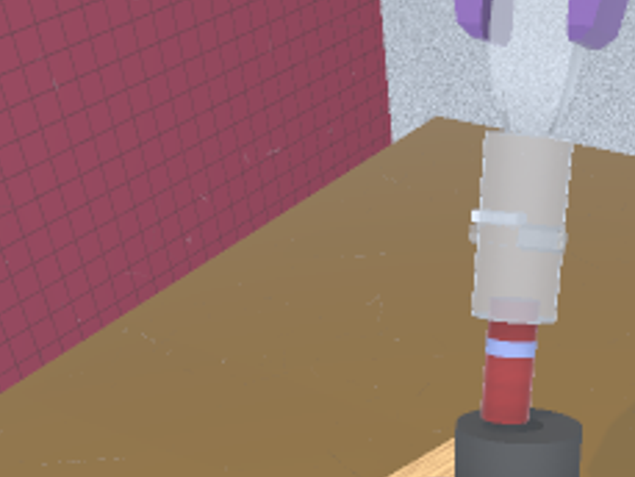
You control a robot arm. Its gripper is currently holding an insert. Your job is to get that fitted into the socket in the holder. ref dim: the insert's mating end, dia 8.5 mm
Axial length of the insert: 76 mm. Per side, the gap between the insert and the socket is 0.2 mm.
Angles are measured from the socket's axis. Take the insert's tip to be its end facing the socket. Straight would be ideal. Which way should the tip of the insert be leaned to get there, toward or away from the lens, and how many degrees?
Away from the lens, 4°
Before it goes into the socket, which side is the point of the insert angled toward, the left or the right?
It's angled toward the left.
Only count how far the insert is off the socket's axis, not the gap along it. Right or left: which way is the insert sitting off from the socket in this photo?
left
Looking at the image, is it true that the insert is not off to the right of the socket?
Yes
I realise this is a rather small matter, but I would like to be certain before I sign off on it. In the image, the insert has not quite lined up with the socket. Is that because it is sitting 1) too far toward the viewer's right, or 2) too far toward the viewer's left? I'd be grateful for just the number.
2
